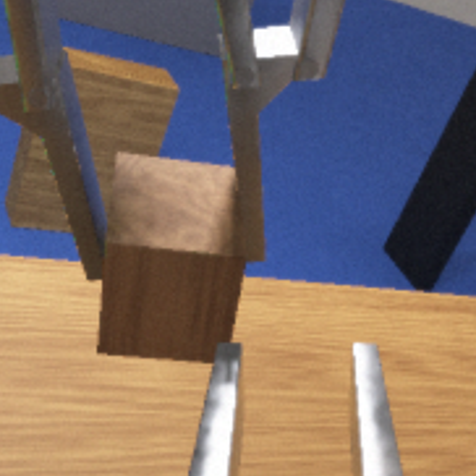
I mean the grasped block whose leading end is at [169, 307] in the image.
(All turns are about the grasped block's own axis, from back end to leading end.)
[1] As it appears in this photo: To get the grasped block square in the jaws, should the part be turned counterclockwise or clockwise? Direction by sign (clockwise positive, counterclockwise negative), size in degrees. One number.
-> -15
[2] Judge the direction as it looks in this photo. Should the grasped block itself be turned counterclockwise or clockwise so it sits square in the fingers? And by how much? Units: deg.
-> counterclockwise, 15°
